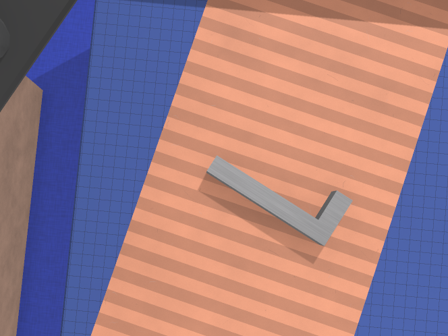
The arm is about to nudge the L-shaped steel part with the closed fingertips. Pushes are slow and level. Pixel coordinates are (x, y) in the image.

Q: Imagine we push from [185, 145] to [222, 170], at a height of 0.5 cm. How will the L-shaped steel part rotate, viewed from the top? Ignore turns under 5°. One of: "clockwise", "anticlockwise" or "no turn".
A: no turn
